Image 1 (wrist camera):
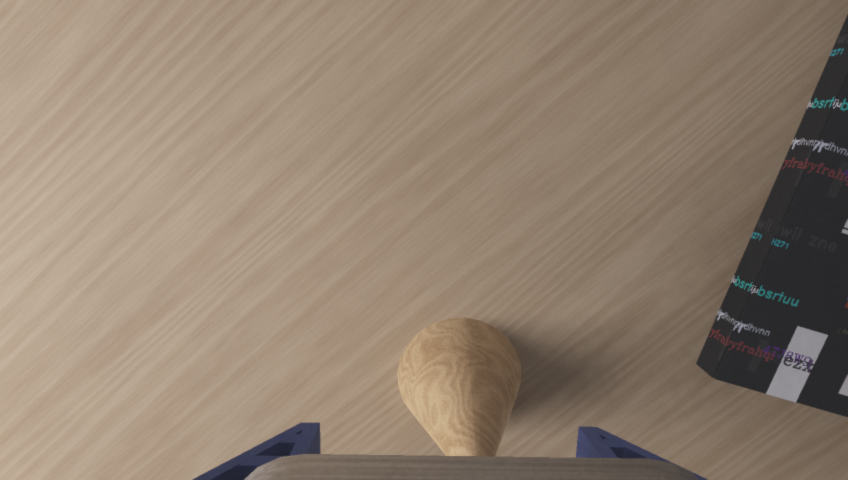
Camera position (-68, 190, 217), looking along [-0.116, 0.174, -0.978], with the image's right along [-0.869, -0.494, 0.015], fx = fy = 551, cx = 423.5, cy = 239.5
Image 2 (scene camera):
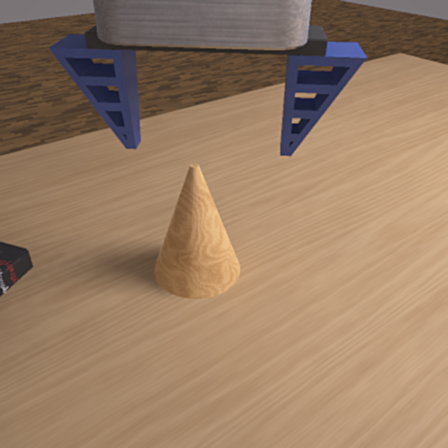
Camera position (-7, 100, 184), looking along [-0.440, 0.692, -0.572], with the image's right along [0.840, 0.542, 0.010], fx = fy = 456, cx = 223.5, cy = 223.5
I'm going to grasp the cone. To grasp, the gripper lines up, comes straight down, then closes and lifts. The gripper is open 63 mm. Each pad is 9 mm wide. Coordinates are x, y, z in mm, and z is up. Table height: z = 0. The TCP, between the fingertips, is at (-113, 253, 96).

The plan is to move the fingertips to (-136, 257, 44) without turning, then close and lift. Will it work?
No.

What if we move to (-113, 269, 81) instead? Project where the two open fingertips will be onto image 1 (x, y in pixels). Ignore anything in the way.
(302, 454) and (530, 457)

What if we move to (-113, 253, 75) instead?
(332, 397) and (555, 401)
